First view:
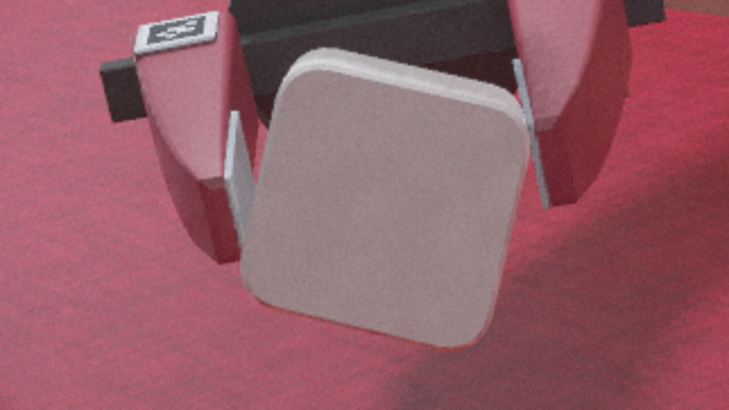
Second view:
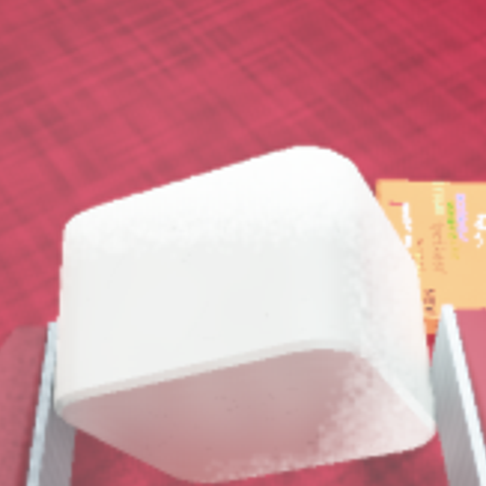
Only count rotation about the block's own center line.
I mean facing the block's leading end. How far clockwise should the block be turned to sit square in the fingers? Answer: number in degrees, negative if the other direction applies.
-24
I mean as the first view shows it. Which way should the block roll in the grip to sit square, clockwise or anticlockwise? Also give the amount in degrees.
24° anticlockwise
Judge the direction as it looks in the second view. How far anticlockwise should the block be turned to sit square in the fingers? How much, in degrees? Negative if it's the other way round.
-24
